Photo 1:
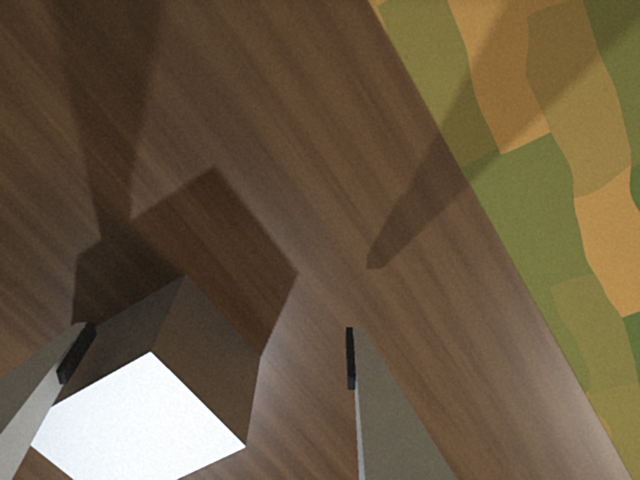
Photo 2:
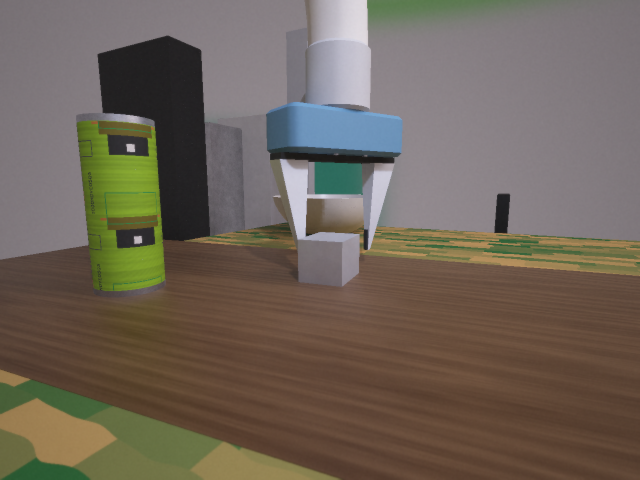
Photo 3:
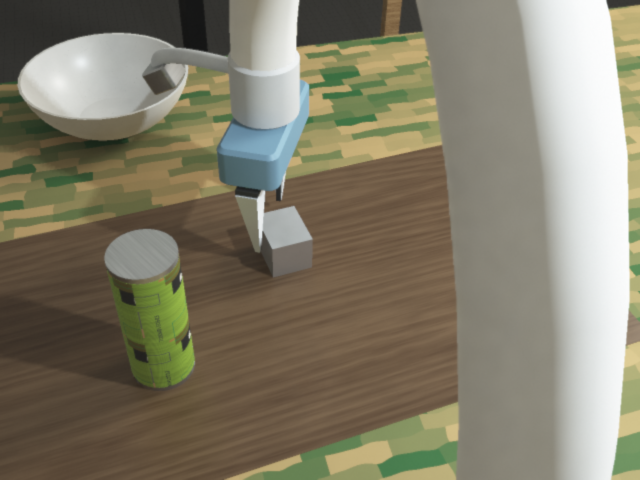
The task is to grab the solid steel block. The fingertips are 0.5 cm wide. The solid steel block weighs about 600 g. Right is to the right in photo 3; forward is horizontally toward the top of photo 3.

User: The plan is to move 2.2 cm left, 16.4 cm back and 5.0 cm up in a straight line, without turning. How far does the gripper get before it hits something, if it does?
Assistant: About 4.3 cm
